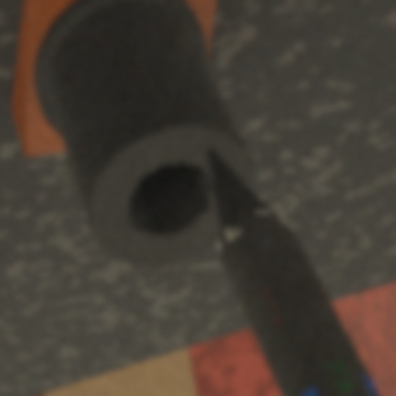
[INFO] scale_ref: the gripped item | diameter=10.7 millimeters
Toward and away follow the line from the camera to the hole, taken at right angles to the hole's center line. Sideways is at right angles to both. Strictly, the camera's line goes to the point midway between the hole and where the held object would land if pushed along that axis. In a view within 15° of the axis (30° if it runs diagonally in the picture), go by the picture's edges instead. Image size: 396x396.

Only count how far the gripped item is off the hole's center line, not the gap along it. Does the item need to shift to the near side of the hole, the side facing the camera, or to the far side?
far
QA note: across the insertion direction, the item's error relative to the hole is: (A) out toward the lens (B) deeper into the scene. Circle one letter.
A
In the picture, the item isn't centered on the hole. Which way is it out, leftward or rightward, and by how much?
Rightward, 8.3 mm
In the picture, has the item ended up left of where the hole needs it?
No
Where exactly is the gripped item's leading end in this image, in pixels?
[210, 151]
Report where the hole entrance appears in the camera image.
[170, 201]
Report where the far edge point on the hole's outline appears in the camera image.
[183, 230]
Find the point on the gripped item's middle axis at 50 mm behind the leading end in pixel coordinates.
[318, 371]
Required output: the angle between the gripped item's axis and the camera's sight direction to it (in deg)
39°
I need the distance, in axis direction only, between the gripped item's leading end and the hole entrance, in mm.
0.1 mm
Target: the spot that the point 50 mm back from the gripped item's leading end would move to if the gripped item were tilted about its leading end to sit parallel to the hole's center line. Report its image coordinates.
[309, 375]
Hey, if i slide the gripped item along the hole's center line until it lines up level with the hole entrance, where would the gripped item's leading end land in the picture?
[210, 151]
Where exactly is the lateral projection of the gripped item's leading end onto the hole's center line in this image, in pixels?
[171, 201]
